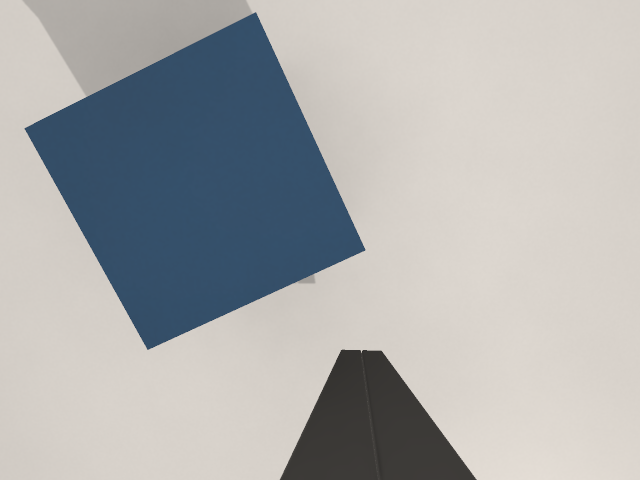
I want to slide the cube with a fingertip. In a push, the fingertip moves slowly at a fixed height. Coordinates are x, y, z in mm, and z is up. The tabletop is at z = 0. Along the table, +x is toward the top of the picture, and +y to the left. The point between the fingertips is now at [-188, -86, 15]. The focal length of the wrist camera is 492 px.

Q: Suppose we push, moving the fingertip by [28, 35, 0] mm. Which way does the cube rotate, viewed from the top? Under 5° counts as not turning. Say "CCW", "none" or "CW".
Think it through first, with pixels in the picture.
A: The push goes from [358, 378] to [193, 251].
In the picture, it goes mostly left.
The center of mass is at [222, 183]. Projected to the push's height, it's at [226, 182].
The push's line passes below the center of mass.
Pushing left, below the center of mass, turns it clockwise.
Answer: CW

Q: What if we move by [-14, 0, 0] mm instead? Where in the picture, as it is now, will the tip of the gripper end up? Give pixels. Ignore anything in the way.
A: [358, 438]
